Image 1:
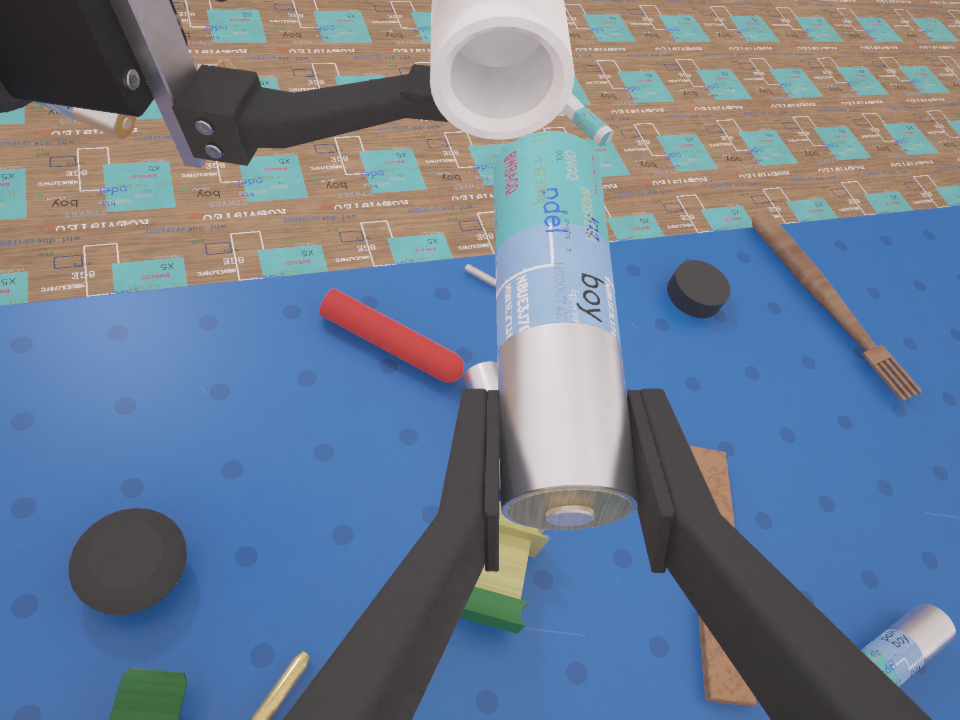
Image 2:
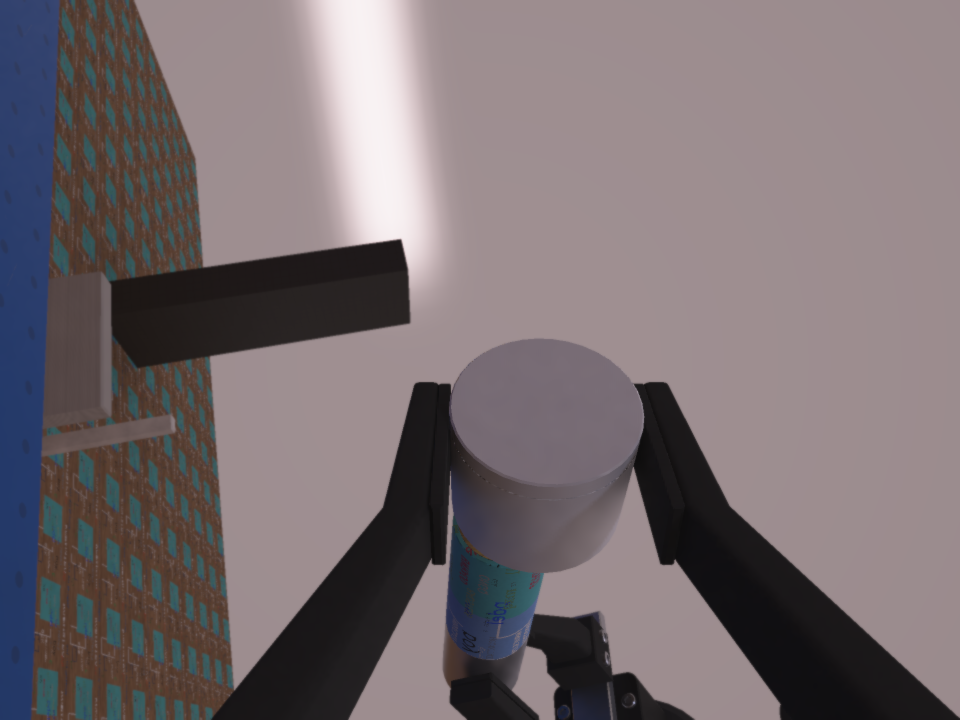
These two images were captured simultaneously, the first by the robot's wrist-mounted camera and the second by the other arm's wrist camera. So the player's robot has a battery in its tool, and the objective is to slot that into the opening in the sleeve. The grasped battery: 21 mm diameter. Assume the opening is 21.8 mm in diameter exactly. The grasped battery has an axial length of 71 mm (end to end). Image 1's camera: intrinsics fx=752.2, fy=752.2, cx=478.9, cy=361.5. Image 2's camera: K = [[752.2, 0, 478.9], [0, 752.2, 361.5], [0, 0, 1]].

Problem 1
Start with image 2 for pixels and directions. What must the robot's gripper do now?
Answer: Swing the battery's rear end 3° right, pivoting on its tip. Move the battery 6 mm right and 7 mm toward the camera. Then push it straight in.
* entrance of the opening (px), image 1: (502, 82)
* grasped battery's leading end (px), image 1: (546, 169)
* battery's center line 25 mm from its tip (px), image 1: (553, 272)
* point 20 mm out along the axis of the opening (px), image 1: (506, 149)
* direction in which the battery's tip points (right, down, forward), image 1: [-0.01, -0.87, 0.49]
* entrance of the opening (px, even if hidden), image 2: (535, 496)
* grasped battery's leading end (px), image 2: (503, 521)
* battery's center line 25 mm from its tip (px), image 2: (494, 581)
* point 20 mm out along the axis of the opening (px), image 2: (529, 553)
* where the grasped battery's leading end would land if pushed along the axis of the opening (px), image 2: (507, 459)
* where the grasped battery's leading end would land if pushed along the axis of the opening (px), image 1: (539, 100)

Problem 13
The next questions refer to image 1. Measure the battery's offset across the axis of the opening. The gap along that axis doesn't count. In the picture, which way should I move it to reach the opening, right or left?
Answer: left
